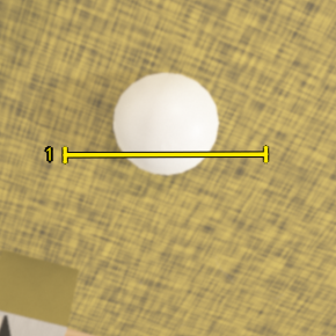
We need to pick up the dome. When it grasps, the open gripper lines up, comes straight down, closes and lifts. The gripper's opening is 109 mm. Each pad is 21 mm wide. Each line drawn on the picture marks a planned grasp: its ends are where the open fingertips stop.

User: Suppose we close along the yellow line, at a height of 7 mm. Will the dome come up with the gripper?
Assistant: Yes
